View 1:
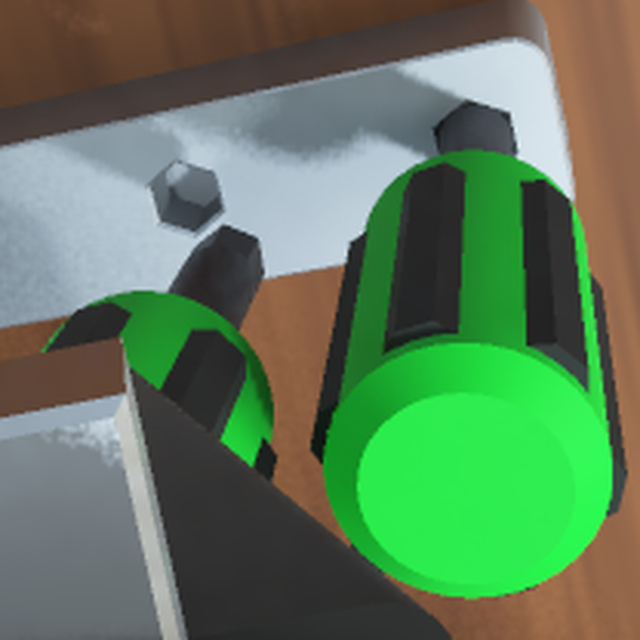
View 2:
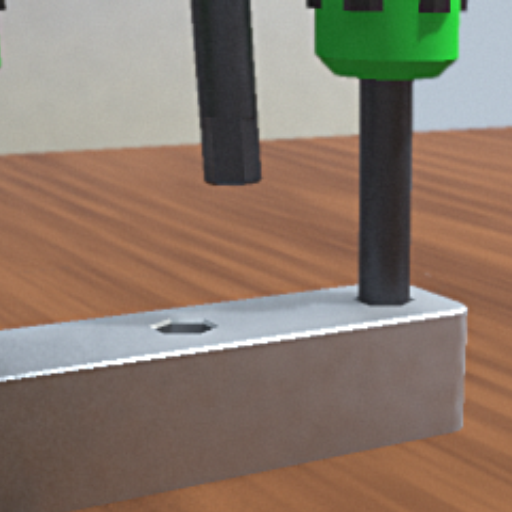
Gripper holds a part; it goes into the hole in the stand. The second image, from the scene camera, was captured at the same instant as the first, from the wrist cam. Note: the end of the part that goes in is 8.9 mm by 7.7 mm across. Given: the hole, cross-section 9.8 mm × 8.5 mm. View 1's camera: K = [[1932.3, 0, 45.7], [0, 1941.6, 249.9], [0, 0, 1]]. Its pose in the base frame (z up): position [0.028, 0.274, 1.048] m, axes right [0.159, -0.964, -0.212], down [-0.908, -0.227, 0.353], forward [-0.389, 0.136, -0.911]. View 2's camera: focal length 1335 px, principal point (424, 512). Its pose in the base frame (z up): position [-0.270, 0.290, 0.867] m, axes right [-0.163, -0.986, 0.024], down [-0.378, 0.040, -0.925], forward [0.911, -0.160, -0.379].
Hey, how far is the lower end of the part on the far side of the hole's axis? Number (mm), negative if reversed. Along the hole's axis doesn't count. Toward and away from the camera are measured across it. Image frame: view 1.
-3.4
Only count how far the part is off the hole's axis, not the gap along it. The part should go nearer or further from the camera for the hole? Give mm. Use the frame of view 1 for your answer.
Further, 3.4 mm.
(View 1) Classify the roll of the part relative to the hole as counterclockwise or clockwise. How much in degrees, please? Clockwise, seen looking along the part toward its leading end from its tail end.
3 degrees clockwise
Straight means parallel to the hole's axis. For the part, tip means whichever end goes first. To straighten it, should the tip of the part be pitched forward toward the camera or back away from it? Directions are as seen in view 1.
The tip should be pitched forward toward the camera.
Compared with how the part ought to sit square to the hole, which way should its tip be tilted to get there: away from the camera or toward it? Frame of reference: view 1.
Toward it
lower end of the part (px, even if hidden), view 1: (230, 258)
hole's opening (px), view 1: (185, 199)
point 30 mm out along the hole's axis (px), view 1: (147, 284)
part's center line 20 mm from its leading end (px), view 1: (203, 310)
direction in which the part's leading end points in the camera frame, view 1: [0.24, -0.28, 0.93]
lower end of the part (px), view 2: (233, 183)
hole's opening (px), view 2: (184, 326)
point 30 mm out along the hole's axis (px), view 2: (175, 129)
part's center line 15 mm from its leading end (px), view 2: (226, 81)
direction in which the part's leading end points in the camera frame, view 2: [0.03, 0.95, 0.32]
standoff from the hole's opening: 21.7 mm
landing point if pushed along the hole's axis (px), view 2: (237, 321)
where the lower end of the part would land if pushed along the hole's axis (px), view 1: (251, 198)
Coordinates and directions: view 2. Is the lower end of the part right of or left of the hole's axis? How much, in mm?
8.3 mm right
